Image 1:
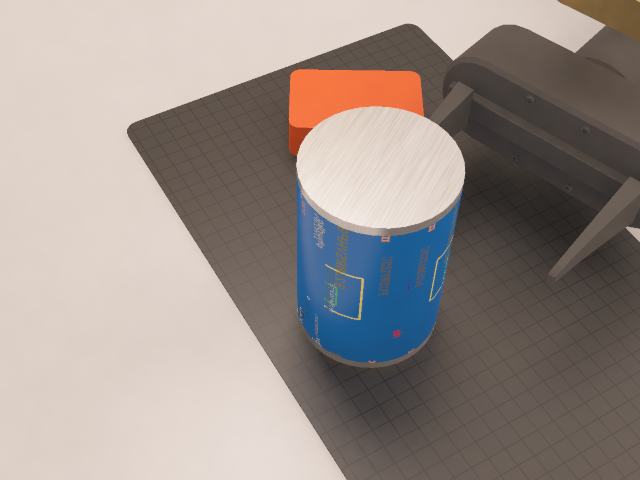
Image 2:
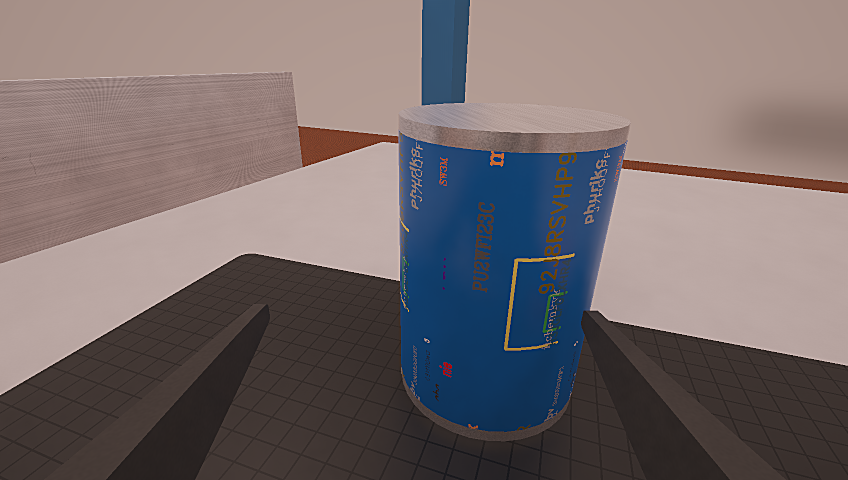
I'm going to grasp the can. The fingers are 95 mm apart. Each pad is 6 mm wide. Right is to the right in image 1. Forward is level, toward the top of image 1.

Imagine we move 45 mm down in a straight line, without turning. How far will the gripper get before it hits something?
About 28 mm
